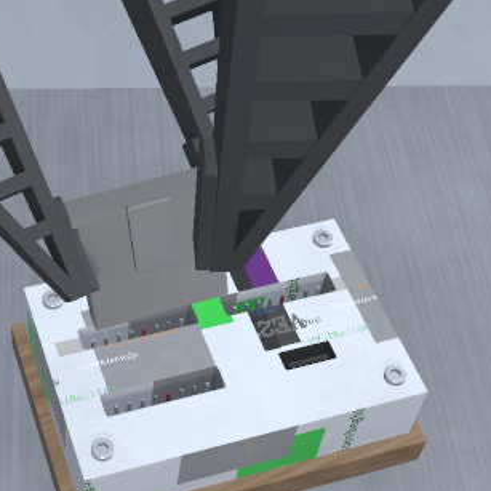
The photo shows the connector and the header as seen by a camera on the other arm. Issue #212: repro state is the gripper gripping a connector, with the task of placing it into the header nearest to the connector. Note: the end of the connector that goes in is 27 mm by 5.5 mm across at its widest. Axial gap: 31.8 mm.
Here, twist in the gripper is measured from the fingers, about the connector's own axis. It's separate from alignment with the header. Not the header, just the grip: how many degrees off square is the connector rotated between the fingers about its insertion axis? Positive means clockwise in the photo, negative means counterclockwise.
12°
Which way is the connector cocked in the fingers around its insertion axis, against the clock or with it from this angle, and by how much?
With the clock, 12°
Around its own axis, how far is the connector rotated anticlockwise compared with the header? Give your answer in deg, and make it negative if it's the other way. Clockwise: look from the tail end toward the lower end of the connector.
-1
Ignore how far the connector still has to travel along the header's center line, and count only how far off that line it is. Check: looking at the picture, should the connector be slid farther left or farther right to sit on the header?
Farther right
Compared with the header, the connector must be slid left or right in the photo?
Right
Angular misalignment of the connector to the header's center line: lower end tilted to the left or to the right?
Right
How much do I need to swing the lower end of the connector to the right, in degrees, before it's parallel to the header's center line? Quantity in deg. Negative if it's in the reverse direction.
-11
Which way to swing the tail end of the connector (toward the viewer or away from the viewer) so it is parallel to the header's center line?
Toward
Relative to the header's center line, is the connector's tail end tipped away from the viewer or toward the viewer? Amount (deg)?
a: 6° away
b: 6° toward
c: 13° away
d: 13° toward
c
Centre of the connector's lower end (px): [159, 304]
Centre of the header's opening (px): [162, 391]
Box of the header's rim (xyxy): [98, 365, 226, 417]
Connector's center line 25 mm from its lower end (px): [144, 201]
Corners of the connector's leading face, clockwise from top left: [89, 314], [220, 278], [229, 294], [96, 331]
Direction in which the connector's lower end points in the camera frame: [0.14, 0.78, 0.61]
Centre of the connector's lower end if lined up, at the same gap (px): [173, 305]
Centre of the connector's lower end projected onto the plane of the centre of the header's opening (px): [150, 390]
